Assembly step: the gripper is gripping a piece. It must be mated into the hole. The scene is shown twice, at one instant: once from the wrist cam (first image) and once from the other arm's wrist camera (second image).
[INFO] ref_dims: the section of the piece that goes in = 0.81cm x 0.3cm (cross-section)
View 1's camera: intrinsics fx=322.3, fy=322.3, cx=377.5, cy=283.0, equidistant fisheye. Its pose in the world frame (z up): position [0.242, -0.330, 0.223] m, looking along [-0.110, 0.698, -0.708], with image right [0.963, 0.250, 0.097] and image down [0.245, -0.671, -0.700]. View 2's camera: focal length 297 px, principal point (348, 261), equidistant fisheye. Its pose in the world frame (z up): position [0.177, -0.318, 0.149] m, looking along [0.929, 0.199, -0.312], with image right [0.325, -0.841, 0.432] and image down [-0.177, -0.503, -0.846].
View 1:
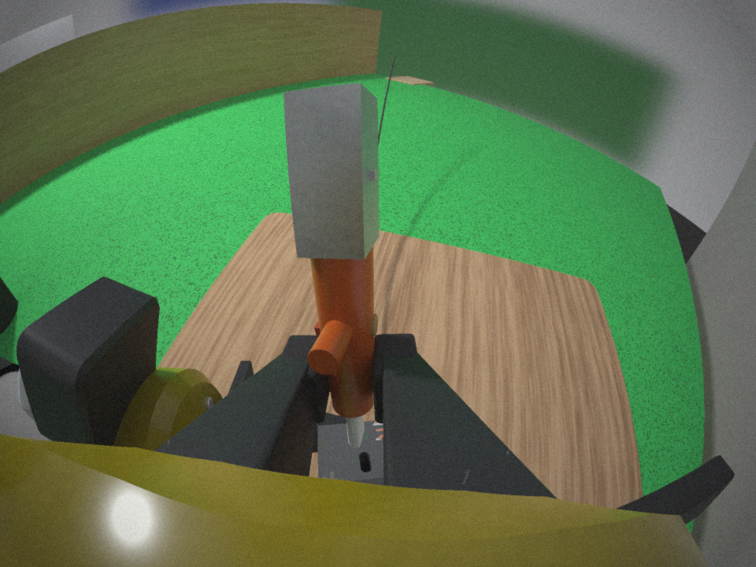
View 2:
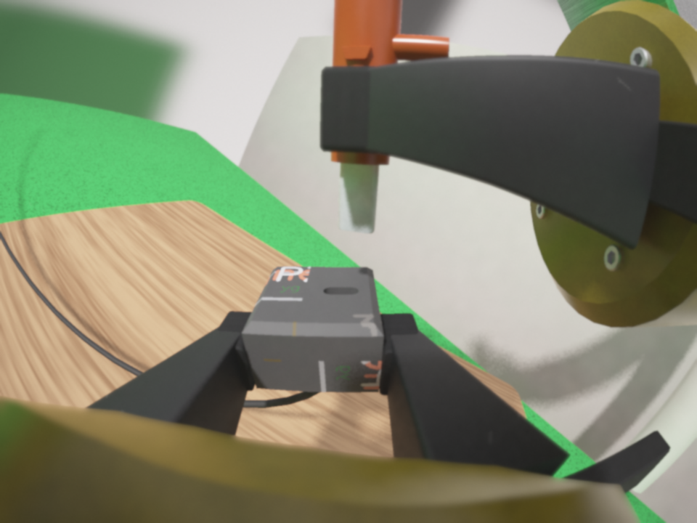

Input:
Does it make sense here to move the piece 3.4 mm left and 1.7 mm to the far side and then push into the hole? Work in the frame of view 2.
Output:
No. Tilt the piece's tail end 3° left, pivoting on its tip. Turn it 18° counterclockwise, as seen from its tail end. Then make that move, and slide it straight in.
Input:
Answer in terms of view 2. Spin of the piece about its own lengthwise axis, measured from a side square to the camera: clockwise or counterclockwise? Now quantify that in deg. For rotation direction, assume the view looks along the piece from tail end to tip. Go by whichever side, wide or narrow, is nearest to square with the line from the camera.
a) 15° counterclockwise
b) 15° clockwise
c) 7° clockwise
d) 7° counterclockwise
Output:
b
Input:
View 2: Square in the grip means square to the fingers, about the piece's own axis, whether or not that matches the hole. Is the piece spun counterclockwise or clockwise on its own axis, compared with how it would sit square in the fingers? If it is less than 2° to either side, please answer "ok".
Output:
Clockwise
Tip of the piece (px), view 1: (357, 437)
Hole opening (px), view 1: (365, 461)
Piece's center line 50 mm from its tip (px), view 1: (342, 262)
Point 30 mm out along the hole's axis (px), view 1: (358, 390)
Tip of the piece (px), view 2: (356, 229)
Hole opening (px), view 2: (341, 290)
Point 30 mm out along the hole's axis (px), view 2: (339, 163)
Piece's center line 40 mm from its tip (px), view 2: (366, 40)
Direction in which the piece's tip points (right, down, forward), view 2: [-0.05, 0.91, 0.41]
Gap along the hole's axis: 15.9 mm
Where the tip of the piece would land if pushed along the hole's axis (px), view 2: (355, 294)
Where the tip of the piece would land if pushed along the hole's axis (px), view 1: (361, 470)
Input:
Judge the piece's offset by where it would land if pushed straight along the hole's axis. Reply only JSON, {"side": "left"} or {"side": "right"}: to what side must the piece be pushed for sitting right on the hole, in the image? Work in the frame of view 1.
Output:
{"side": "right"}
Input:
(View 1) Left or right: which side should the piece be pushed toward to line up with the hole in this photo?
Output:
right
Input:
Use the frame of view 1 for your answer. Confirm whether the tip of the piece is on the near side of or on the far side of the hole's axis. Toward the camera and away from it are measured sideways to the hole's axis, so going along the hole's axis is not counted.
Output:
Near side
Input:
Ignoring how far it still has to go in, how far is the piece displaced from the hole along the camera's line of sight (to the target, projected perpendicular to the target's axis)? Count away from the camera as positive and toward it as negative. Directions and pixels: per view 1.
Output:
-3.5 mm
